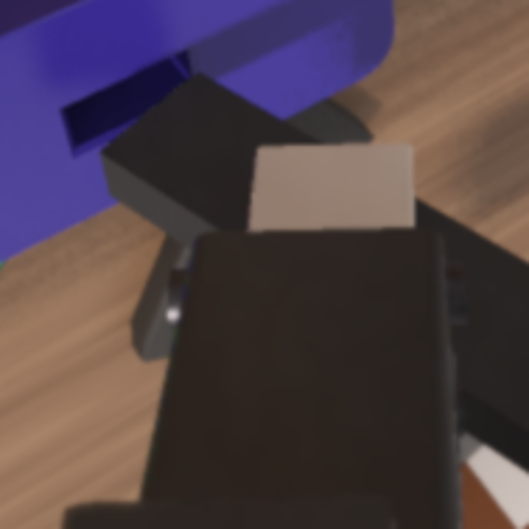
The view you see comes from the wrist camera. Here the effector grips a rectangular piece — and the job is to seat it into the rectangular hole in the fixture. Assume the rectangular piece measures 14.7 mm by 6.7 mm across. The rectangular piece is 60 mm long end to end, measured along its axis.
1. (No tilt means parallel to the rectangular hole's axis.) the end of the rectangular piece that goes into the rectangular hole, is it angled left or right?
left
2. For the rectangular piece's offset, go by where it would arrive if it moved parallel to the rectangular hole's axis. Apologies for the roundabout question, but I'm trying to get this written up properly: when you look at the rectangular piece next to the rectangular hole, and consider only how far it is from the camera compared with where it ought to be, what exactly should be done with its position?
Move it farther from the camera
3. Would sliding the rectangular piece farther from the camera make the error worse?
No
